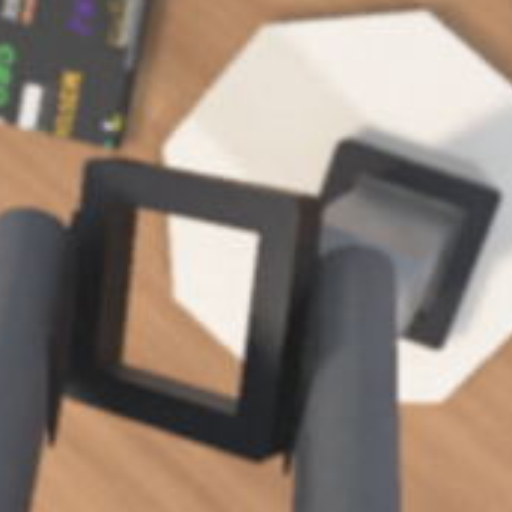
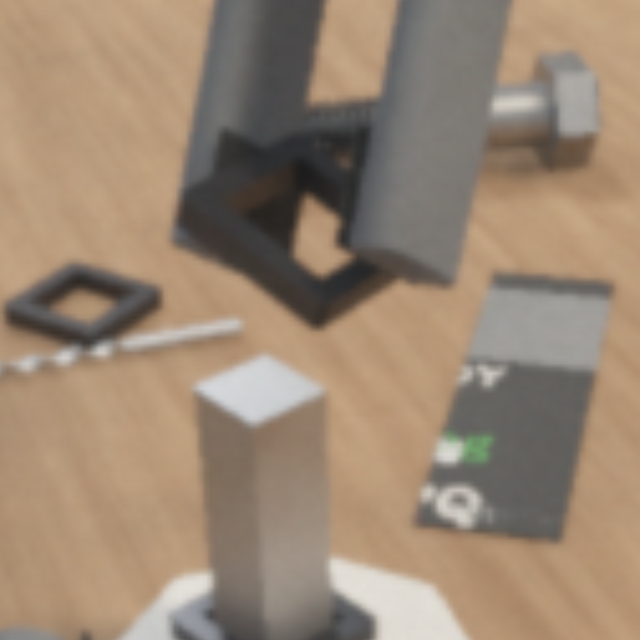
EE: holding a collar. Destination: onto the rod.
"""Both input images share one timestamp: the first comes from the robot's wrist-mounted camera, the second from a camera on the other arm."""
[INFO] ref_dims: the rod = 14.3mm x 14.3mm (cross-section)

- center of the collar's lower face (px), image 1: (199, 300)
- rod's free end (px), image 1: (345, 294)
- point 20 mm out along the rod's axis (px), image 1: (315, 326)
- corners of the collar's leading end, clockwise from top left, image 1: (113, 154), (327, 196), (292, 456), (89, 389)
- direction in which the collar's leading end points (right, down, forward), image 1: [0.60, -0.11, 0.79]
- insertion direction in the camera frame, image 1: [0.30, -0.17, 0.94]
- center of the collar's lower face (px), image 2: (302, 243)
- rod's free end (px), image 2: (259, 388)
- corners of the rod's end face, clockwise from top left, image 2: (193, 387), (266, 355), (326, 390), (253, 424)
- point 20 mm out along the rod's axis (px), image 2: (252, 264)
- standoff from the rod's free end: 0.027 m
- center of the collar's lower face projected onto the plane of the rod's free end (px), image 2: (308, 417)
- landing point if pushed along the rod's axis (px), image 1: (258, 261)
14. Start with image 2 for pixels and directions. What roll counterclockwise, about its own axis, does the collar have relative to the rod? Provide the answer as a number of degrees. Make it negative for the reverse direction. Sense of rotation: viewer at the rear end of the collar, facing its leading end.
11
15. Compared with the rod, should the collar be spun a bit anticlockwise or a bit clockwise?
clockwise
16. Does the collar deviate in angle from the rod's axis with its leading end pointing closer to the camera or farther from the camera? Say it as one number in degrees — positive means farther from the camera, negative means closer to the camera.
13
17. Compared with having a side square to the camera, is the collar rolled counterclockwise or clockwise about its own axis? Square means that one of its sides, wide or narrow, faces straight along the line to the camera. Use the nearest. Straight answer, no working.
clockwise
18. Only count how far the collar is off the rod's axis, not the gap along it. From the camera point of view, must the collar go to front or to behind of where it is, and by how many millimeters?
To behind, 9 mm
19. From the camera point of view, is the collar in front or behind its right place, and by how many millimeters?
In front, 9 mm
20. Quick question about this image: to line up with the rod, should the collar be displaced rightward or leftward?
It should be displaced leftward.
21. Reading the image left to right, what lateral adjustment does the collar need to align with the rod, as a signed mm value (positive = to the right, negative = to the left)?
-7 mm
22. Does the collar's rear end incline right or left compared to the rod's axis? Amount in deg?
right, 15°
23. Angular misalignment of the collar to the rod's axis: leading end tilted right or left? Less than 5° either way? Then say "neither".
left
